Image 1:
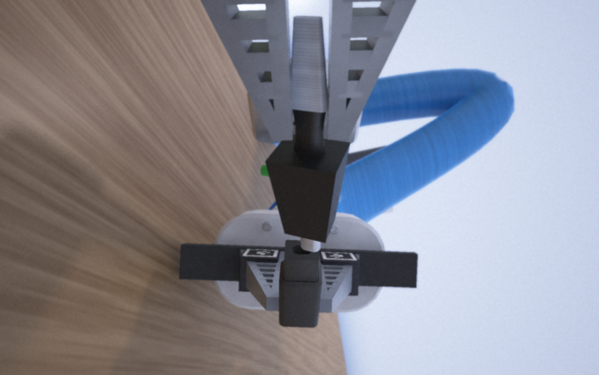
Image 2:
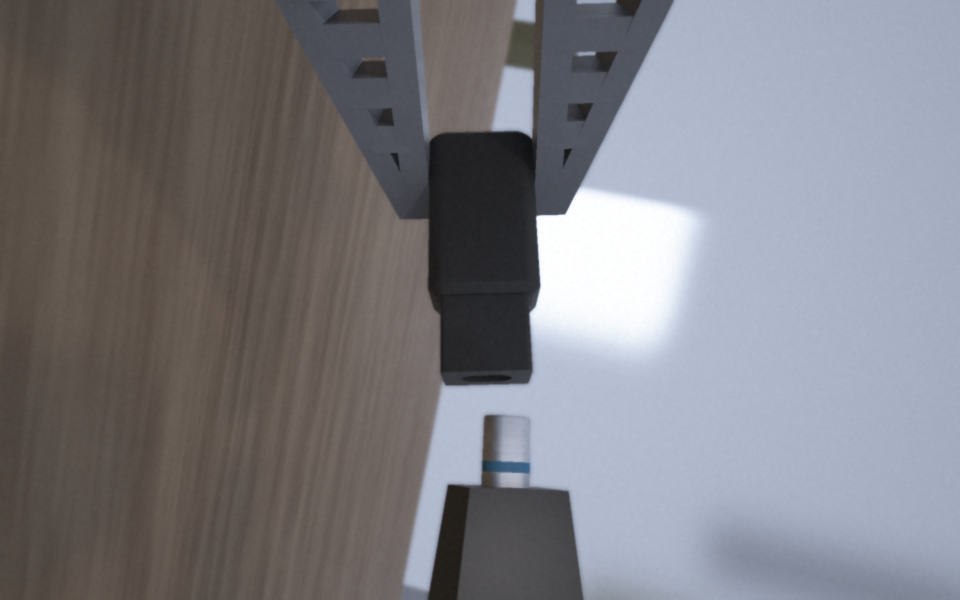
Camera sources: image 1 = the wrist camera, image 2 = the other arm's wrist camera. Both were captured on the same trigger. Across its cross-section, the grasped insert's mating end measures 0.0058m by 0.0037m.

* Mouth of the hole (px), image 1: [302, 249]
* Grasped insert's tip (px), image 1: [310, 246]
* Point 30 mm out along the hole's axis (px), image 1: [306, 163]
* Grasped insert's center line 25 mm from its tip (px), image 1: [309, 175]
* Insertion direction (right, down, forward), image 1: [-0.04, 0.83, 0.55]
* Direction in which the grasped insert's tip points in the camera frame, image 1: [0.02, 0.81, 0.59]
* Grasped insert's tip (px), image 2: [507, 416]
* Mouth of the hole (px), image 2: [486, 378]
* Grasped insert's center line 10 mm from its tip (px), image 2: [505, 504]
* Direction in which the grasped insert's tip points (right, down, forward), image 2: [0.04, -0.95, 0.30]
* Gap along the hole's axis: 4.1 mm
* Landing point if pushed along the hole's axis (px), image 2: [506, 382]
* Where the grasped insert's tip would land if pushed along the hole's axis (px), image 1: [309, 256]

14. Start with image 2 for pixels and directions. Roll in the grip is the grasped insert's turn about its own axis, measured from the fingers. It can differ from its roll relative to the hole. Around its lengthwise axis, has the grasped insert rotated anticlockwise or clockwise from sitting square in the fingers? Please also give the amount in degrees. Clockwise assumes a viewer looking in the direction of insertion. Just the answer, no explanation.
Clockwise, 18 degrees

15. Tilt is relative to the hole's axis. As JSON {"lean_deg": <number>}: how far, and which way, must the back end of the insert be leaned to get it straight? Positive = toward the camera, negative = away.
{"lean_deg": 3}

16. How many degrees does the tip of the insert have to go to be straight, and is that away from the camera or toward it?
3°, away from the camera

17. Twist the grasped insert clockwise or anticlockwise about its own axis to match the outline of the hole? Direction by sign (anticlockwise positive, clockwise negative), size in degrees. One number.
18

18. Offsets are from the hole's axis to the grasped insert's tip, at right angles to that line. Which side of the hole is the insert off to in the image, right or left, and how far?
Right, 2.3 mm

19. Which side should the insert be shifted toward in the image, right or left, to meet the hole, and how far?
Left, 2.3 mm

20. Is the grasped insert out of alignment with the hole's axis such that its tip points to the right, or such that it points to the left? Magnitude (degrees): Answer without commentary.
Right, 4 degrees

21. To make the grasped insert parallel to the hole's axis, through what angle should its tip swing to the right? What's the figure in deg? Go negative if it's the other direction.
-4

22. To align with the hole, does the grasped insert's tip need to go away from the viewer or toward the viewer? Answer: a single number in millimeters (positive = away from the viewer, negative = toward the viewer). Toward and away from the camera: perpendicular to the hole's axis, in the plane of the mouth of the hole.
-2.9

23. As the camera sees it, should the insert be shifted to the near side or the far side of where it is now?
the near side

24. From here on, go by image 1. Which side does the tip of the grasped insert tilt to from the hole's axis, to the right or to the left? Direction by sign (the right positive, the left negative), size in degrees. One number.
3

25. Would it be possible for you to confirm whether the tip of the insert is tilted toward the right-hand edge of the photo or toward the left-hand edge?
It is tilted toward the right-hand edge.
